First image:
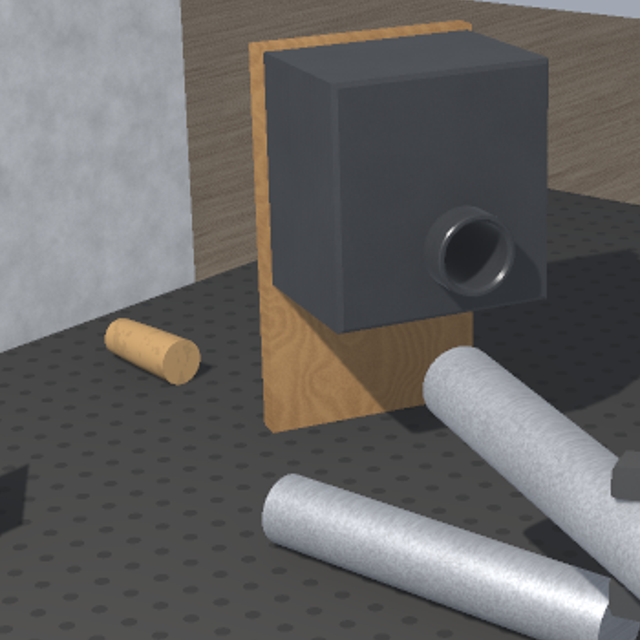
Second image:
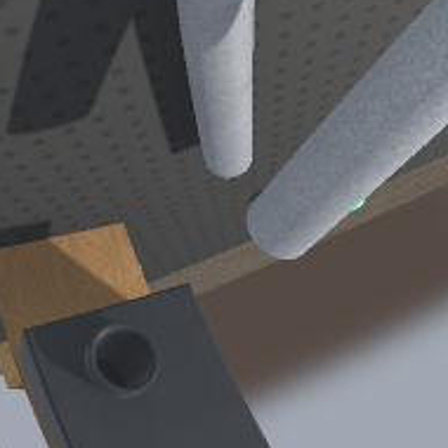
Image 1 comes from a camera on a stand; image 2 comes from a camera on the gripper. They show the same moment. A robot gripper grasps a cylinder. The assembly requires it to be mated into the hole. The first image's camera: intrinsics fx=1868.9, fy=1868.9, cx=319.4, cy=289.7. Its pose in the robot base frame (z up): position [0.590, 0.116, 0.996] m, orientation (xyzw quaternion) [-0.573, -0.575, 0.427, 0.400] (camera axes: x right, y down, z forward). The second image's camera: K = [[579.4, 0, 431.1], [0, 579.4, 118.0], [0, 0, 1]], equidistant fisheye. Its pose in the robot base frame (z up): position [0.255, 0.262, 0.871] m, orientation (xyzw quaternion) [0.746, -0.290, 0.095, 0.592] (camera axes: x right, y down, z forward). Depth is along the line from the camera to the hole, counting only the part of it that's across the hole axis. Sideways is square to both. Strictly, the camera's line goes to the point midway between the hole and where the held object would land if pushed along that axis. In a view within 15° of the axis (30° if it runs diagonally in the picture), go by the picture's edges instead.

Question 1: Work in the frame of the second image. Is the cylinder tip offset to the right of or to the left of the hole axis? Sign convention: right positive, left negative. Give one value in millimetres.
+22.4
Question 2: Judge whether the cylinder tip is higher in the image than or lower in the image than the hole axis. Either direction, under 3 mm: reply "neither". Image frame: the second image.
Higher
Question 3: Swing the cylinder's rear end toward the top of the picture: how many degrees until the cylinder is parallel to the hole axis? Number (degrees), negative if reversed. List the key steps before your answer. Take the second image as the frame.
Tip at (279,227)
50 mm back along its center line: (387,117)
If it were straight, that would be at (384,123)
The difference has a component of 7.3 px toward the top of the picture
At about 3.5 px/mm, that's 7.3 / 3.5 = 2.1 mm
Its rear end leans asin(2.1 / 50) = 2° that way, so its tip points toward the bottom of the picture
Answer: -2
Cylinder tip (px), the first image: (459,383)
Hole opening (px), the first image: (477,256)
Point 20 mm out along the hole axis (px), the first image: (513,276)
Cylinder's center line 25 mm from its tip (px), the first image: (506,423)
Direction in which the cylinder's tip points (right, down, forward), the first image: [-0.36, -0.31, 0.88]
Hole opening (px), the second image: (124,356)
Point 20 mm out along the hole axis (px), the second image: (137,341)
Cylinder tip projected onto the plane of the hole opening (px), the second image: (207,299)
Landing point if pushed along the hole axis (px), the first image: (357,310)
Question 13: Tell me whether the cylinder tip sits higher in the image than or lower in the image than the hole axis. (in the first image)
Lower
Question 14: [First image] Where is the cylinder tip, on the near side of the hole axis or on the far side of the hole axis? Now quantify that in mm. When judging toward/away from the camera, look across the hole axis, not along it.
22.5 mm to the near side
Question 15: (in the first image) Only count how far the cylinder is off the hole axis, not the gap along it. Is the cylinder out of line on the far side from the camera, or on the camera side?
On the camera side, 22.5 mm.
